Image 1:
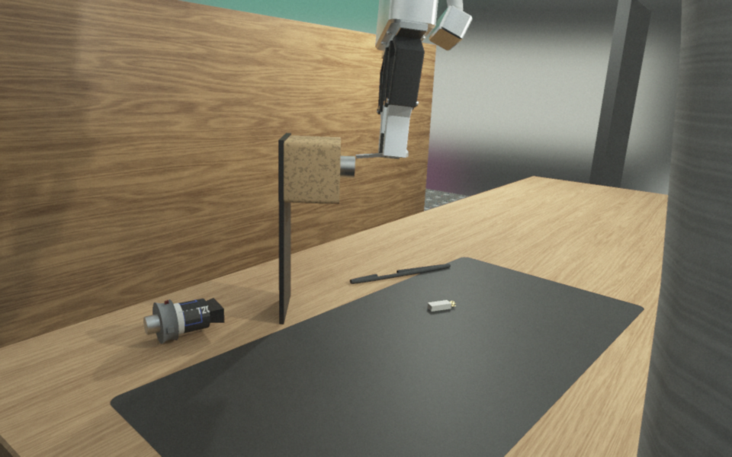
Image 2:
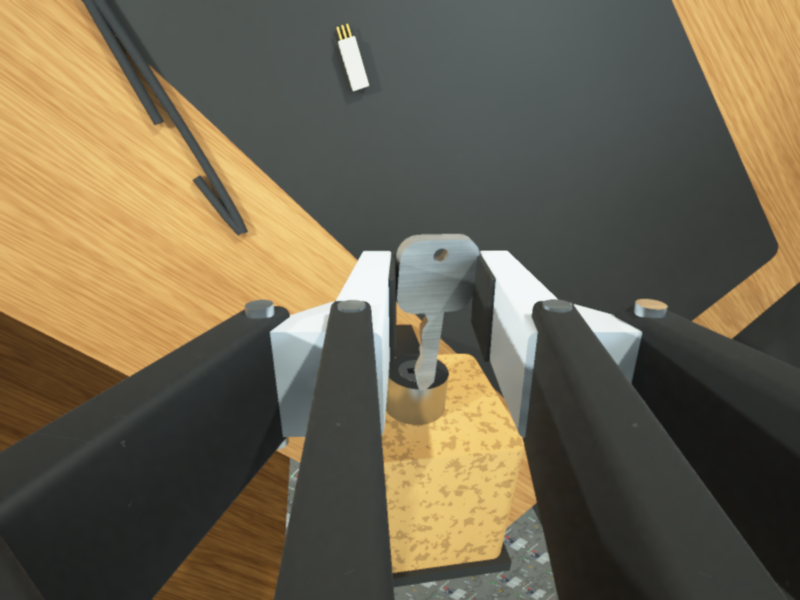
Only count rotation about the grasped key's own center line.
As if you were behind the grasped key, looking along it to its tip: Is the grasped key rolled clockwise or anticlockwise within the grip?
anticlockwise
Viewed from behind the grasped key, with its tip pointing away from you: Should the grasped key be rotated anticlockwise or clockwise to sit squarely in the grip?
clockwise
